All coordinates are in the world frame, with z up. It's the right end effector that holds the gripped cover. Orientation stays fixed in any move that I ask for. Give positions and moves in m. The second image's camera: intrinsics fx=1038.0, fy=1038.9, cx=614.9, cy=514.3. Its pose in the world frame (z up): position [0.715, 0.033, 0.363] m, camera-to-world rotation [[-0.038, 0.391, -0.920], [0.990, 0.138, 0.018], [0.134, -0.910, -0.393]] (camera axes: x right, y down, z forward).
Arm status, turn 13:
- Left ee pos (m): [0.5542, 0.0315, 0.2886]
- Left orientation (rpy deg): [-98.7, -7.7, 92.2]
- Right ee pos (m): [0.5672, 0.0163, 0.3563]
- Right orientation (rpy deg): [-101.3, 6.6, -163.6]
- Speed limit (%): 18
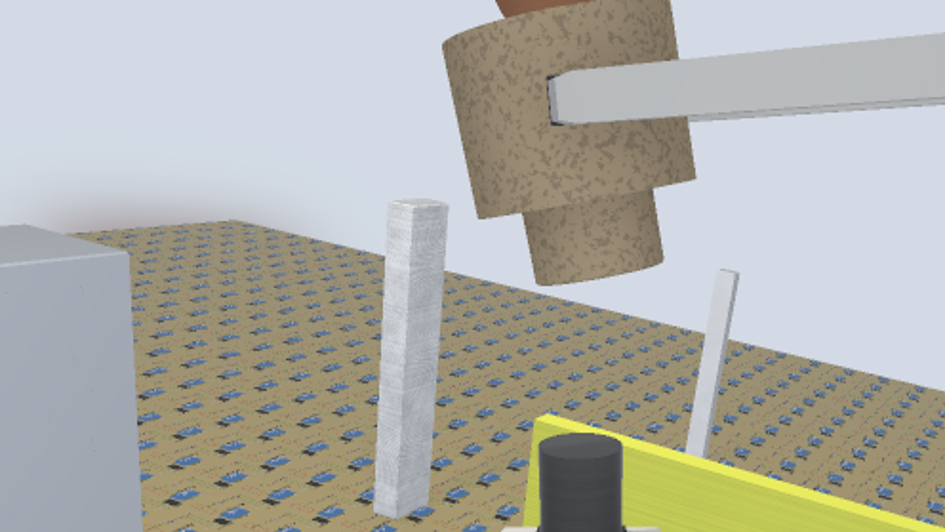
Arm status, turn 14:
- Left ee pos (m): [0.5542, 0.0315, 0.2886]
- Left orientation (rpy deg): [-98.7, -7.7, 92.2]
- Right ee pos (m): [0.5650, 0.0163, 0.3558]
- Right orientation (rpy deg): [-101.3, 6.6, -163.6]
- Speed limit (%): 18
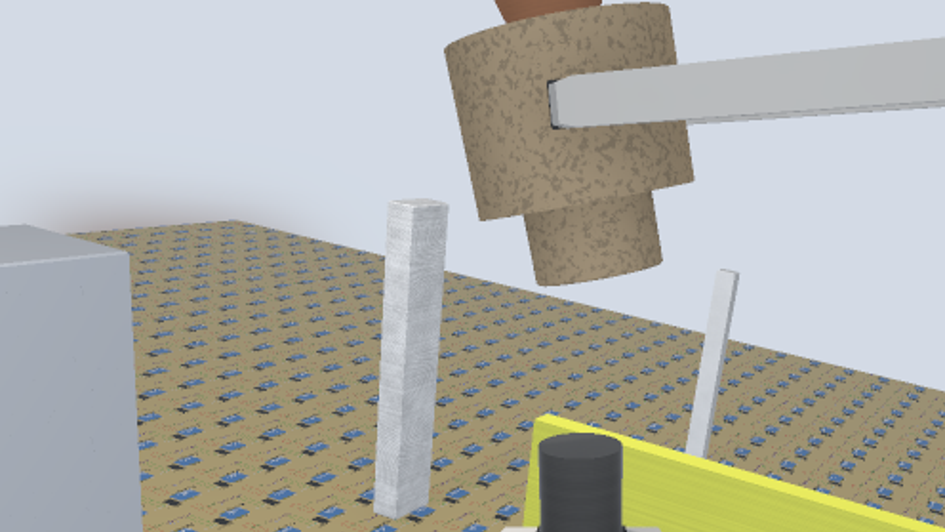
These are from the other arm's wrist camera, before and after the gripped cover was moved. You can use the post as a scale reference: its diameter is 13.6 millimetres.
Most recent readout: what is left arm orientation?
[-98.7, -7.7, 92.2]

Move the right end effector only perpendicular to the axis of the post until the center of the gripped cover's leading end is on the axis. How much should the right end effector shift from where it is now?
[-0.0077, -0.0037, -0.0007]
